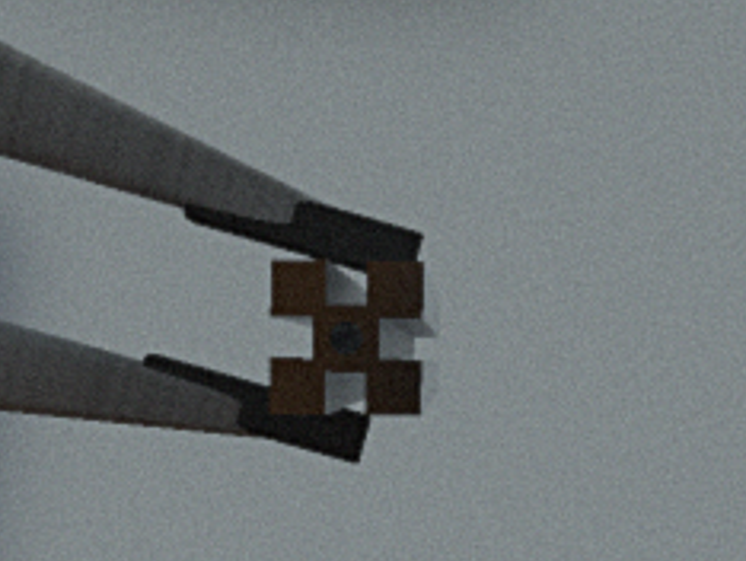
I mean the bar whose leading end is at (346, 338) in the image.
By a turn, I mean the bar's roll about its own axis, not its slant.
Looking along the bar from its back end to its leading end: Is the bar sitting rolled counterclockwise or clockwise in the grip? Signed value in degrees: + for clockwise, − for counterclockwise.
15

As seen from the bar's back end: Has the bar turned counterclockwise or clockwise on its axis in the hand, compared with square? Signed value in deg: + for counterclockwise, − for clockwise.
-15

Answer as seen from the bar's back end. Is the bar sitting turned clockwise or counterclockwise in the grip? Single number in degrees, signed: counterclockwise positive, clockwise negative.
-15

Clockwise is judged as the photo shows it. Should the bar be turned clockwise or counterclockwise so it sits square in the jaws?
clockwise
